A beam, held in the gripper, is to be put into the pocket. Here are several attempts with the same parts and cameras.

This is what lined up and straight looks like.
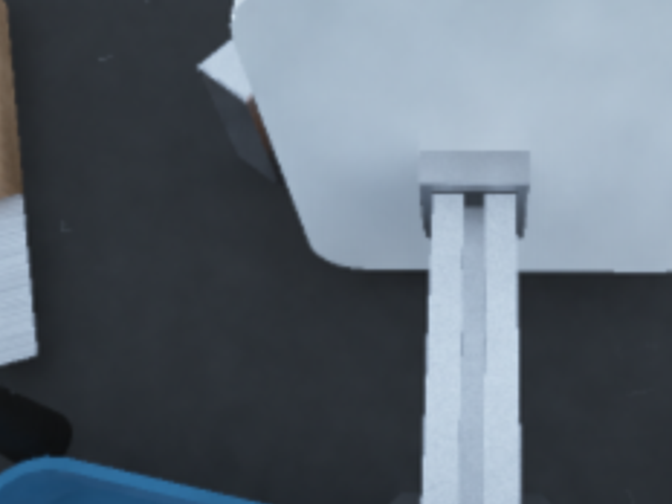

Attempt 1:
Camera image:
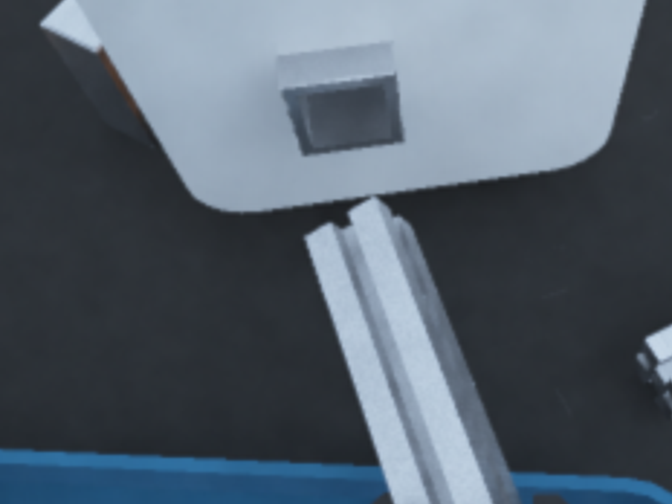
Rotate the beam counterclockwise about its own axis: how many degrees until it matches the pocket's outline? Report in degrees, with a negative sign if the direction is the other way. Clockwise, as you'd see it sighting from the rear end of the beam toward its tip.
-23

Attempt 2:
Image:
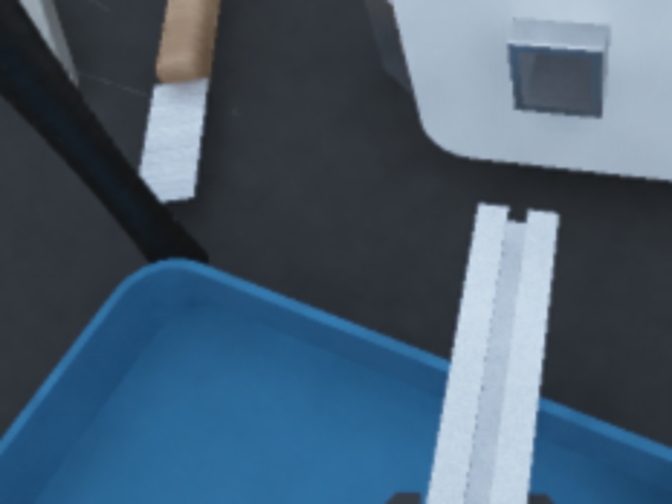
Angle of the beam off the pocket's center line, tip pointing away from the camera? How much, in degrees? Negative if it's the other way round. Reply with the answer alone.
3
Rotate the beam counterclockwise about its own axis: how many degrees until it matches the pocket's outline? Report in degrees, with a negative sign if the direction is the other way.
7

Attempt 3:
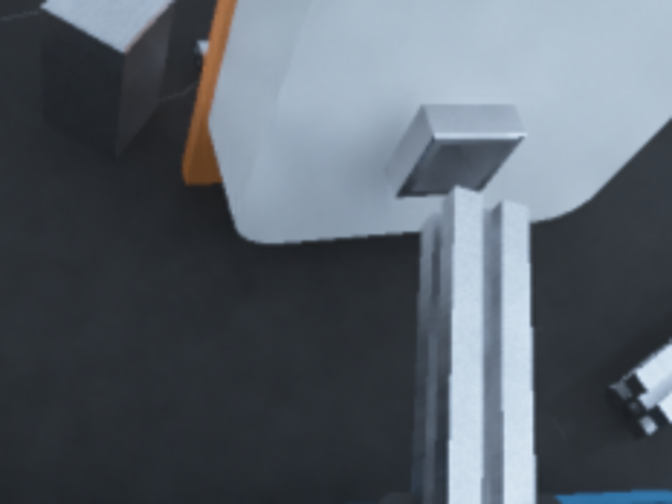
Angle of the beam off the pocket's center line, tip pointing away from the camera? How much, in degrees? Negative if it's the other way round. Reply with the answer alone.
9
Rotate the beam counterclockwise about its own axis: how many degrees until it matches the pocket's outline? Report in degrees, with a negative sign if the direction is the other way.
1

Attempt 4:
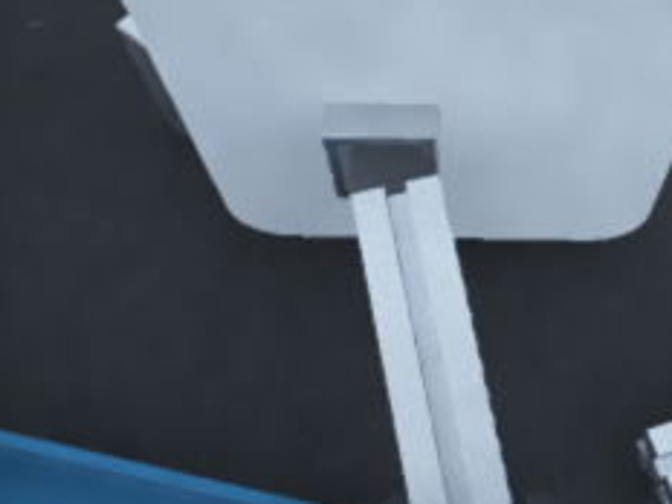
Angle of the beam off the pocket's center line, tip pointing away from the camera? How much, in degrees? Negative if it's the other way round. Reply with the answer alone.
-9
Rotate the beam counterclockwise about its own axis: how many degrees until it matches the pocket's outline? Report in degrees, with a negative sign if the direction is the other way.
-6

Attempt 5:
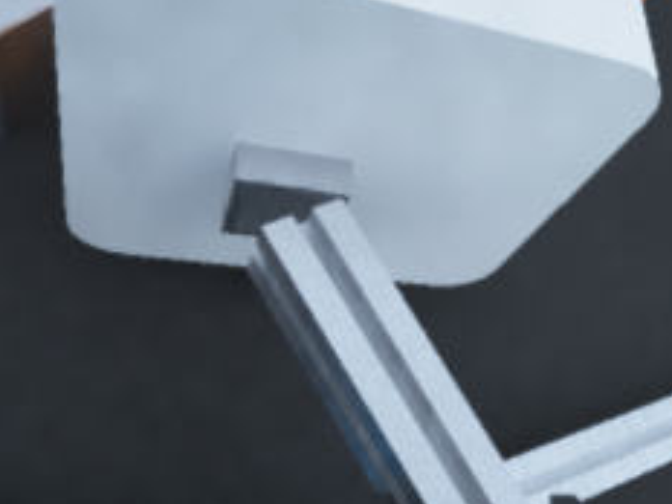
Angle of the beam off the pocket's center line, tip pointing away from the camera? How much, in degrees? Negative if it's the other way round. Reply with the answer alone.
-5
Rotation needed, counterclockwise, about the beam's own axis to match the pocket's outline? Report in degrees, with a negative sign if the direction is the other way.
0
